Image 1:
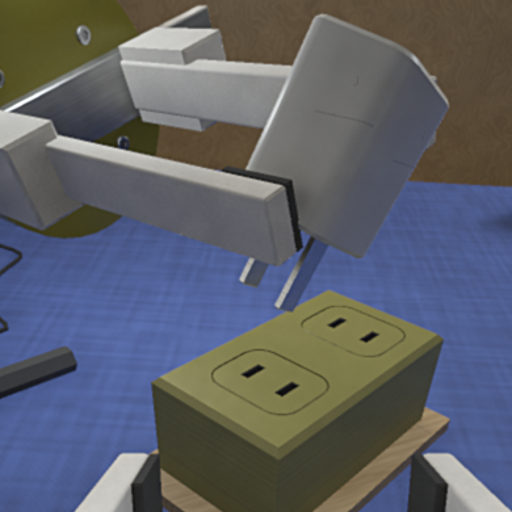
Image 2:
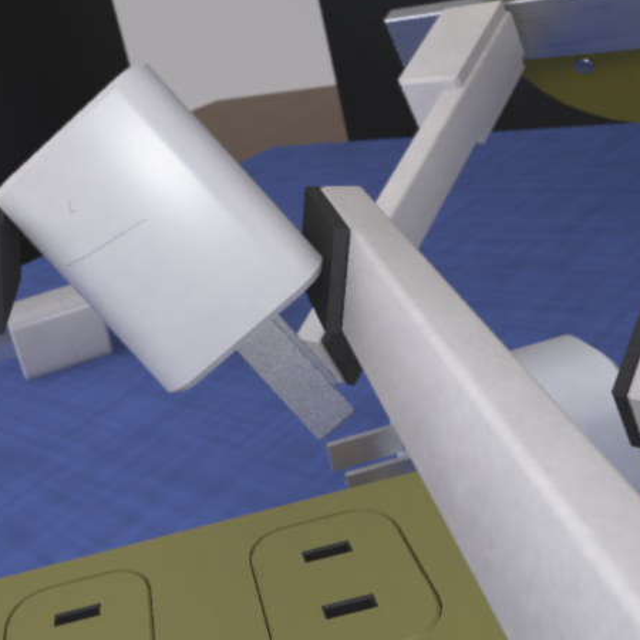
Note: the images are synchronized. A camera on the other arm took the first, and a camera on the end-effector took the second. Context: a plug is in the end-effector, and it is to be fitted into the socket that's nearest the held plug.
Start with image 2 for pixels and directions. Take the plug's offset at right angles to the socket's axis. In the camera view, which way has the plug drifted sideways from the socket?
To the right
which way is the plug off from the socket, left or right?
right
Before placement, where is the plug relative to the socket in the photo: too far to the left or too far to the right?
It's too far to the right.
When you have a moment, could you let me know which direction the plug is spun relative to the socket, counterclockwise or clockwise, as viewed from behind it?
Clockwise
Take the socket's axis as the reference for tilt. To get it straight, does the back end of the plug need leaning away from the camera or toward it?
Toward the camera
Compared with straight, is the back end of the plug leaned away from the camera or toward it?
Away from the camera
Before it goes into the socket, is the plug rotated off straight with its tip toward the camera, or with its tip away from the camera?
It's rotated with its tip toward the camera.
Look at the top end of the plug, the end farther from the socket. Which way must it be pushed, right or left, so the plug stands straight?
Right
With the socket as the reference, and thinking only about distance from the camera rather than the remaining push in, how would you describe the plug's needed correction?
Closer to the camera
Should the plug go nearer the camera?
Yes
